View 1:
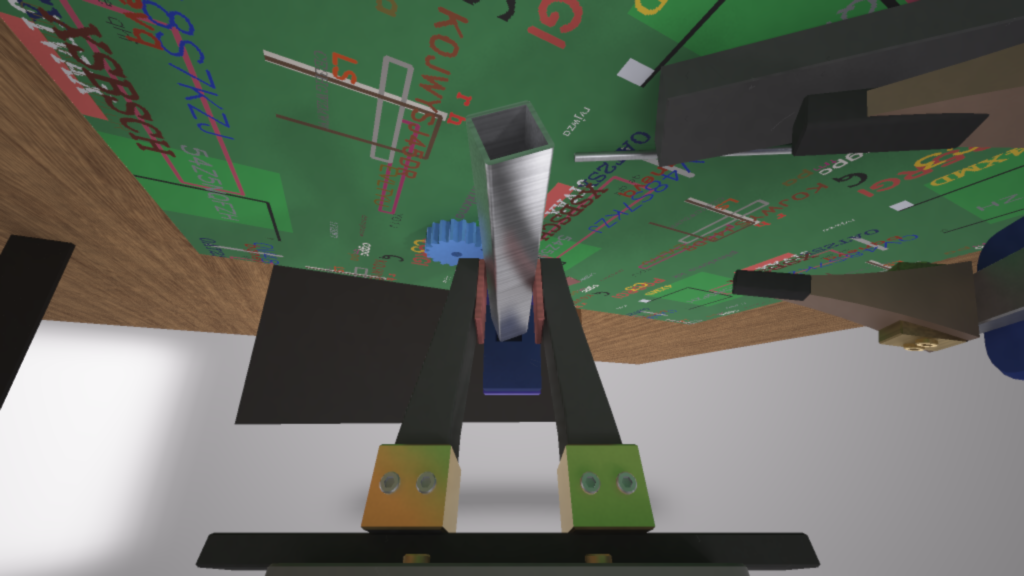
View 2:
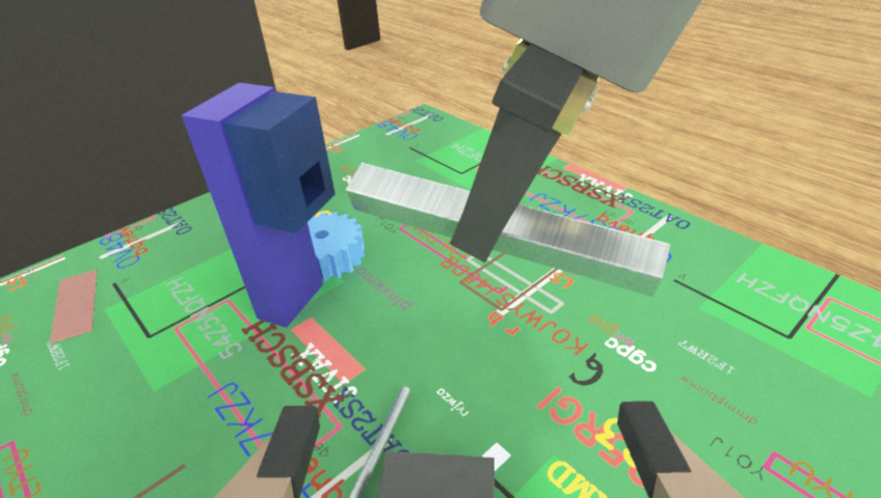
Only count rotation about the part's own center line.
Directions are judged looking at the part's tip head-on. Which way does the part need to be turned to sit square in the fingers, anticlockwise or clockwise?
Anticlockwise
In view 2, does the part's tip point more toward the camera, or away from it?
Away
